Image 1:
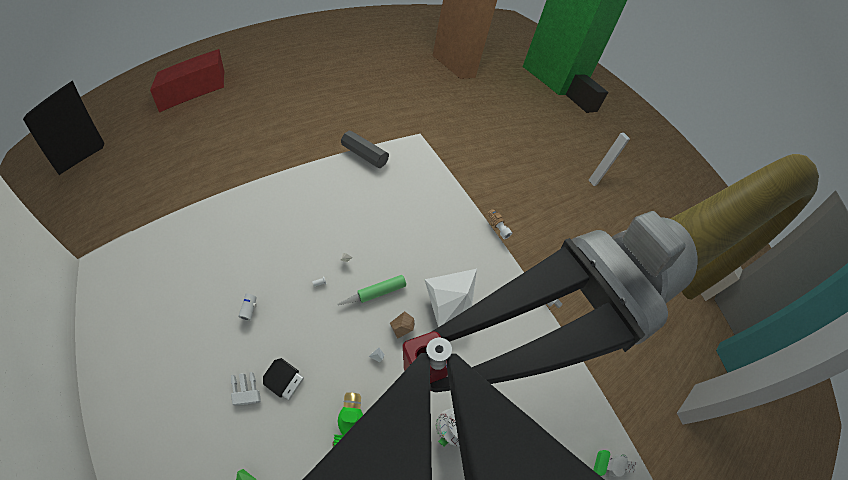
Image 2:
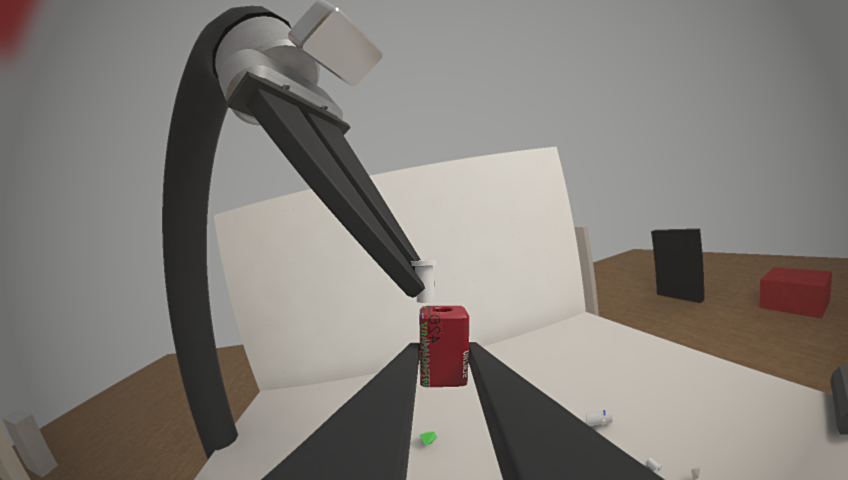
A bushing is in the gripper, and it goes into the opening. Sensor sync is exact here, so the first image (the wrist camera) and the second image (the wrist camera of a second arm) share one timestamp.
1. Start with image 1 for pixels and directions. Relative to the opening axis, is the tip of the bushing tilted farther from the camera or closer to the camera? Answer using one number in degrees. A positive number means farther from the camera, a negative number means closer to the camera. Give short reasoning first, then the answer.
Tip at (437, 361)
10 mm back along its center line: (438, 354)
If it were straight, that would be at (439, 353)
The difference has a component of 1.5 px closer to the camera
At about 2.1 px/mm, that's 1.5 / 2.1 = 0.7 mm
Its rear end leans asin(0.7 / 10) = 4° that way, so its tip points farther from the camera
So: 4
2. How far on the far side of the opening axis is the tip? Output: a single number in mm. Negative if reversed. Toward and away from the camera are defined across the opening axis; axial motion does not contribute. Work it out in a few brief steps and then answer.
Image 1: tip at (437, 361), opening at (425, 354)
Image 2: tip at (425, 301), opening at (442, 309)
Let g be the gap along the axis, d the offset away from image 1's camera, and s the offset to the right in image 1
s ≈ 6.2 mm
In image 1 it looks -2.8 mm out along the axis: 0.39 g + 0.92 d - 0.05 s = -2.8
In image 2 it looks 3.2 mm out along the axis: 0.97 g - 0.11 d - 0.2 s = 3.2
Solving: g = 4.1 mm, d = -4.4 mm
So: -4.4
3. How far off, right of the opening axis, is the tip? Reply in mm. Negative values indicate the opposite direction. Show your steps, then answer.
Tip at (437, 361), opening at (425, 354)
Gap along the axis ≈ 4.1 mm
Pushed straight in, it lands at (437, 365)
Its miss has a component of 13.3 px right
Scale that way ≈ 2.13 px/mm
Offset = 13.3 / 2.13 = 6.2 mm
So: 6.2
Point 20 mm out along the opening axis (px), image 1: (427, 336)
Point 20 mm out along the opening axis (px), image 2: (442, 263)
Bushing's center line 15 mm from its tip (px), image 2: (423, 265)
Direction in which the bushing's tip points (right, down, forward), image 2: [0.05, 1.00, -0.05]
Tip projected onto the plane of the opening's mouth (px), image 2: (425, 311)
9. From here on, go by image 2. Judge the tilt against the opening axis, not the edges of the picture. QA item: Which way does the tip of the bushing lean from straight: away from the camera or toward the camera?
The tip leans 4° toward the camera.
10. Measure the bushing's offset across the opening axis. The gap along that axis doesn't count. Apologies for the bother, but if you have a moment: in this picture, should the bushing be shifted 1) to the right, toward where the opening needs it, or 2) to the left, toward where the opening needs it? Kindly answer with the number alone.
1
